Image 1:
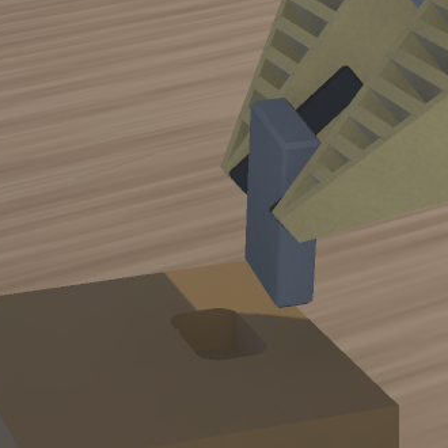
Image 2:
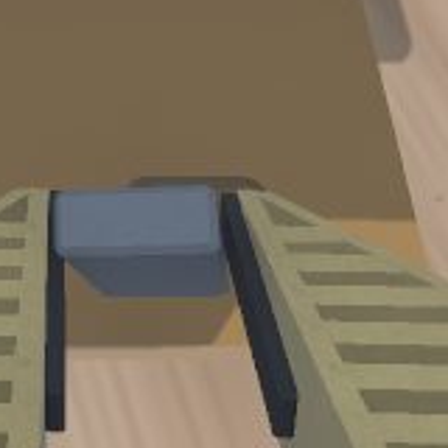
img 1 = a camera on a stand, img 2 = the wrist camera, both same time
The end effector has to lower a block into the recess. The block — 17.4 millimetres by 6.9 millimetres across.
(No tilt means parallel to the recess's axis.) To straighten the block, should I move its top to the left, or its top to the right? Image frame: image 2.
Top to the right

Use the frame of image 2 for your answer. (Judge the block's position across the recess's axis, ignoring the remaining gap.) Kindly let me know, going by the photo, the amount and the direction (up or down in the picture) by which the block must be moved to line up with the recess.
Up, 9 mm

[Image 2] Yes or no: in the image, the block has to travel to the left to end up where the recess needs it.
No

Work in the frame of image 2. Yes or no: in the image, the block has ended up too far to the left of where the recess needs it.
Yes
